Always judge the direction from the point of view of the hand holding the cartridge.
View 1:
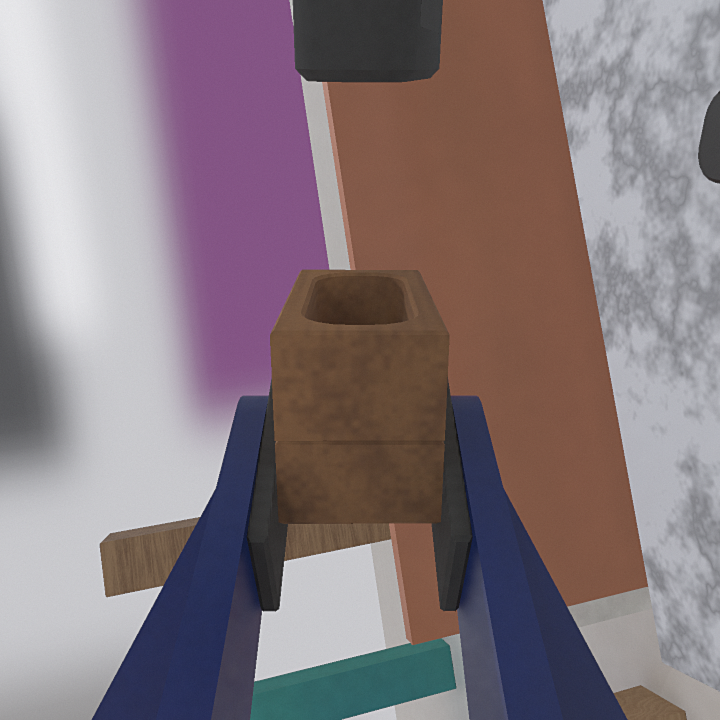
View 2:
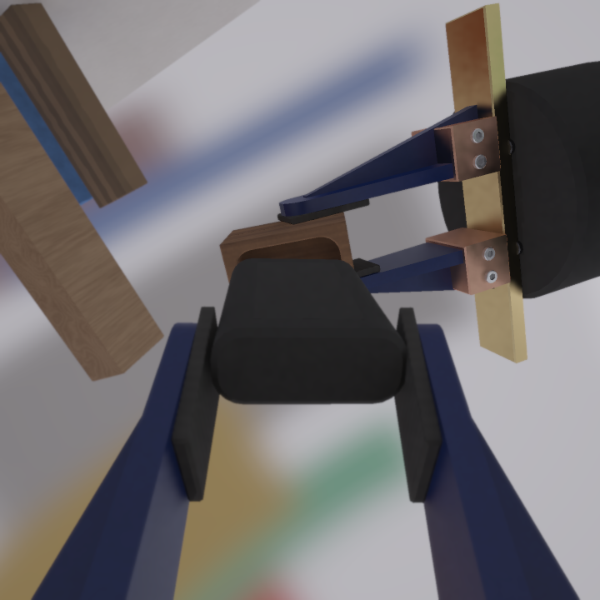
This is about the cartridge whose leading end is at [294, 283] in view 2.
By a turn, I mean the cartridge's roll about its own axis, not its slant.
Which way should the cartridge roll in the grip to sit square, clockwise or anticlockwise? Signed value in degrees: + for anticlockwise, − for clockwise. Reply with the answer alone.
2

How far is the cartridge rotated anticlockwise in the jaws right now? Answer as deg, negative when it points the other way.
-2
